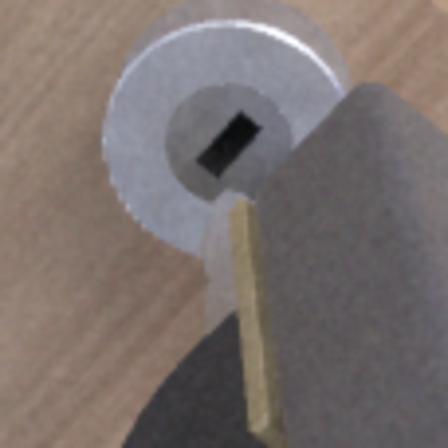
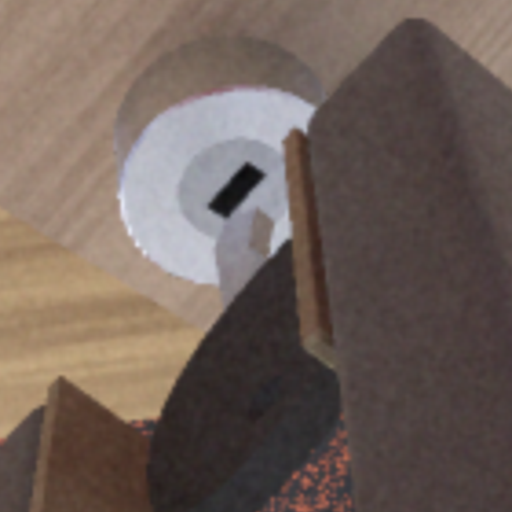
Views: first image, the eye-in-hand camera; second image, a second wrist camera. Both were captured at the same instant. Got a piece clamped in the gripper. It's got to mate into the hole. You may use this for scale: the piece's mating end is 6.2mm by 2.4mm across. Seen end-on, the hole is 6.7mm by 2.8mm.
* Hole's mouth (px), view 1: x=228, y=144
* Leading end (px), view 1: x=229, y=203
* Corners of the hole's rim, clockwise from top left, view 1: x=240, y=109, x=263, y=128, x=217, y=179, x=194, y=160
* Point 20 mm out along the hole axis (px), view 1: x=213, y=221
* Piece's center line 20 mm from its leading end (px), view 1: x=226, y=345
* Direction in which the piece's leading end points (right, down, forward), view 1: [0.01, -0.43, 0.90]
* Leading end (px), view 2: x=241, y=220
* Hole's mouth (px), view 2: x=236, y=190
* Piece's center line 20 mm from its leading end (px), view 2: x=258, y=300
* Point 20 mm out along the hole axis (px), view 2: x=263, y=307
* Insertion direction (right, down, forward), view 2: [-0.15, -0.37, 0.92]
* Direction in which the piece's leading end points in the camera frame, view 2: [-0.09, -0.14, 0.99]
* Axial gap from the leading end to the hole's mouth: 9.1 mm
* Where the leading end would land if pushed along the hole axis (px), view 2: x=230, y=170
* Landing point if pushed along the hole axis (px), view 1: x=235, y=169
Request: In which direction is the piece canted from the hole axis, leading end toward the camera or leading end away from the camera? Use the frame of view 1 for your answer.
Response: Toward
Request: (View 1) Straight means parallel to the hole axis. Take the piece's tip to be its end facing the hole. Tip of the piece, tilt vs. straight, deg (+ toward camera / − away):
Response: 13°
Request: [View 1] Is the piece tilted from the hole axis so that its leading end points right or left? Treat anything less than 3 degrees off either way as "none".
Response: Left
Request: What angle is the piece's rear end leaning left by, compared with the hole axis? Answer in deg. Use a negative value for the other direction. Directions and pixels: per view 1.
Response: -5
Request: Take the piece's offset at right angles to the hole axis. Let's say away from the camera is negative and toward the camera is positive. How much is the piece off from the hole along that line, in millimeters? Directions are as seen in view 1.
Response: -2.3 mm
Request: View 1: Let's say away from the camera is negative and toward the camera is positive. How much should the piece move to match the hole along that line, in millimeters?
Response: +2.3 mm
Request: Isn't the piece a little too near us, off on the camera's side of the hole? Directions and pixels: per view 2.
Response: Yes
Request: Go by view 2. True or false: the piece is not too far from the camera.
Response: True
